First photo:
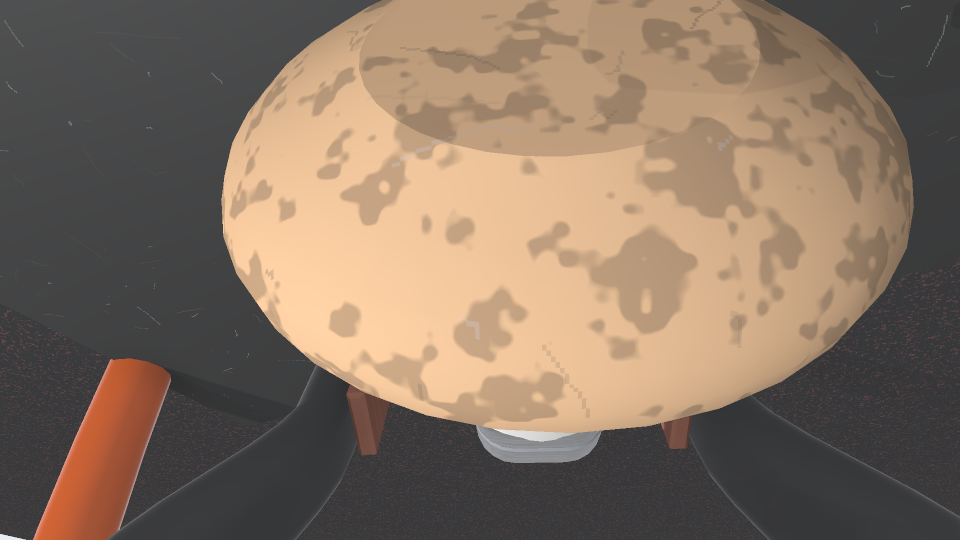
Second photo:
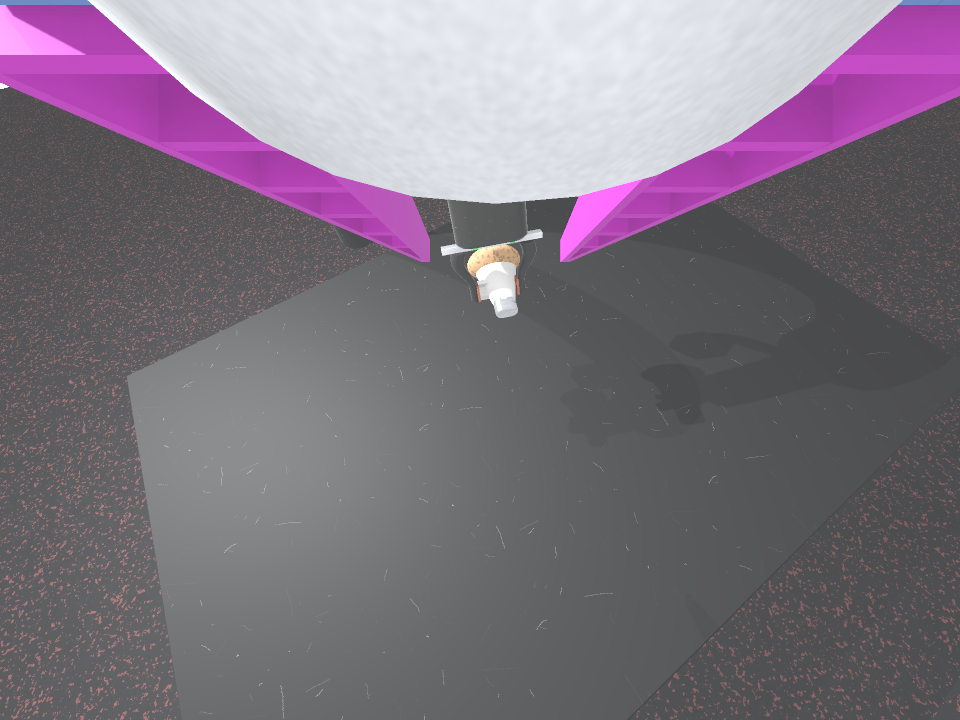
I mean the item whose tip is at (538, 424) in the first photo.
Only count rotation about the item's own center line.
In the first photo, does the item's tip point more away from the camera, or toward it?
away
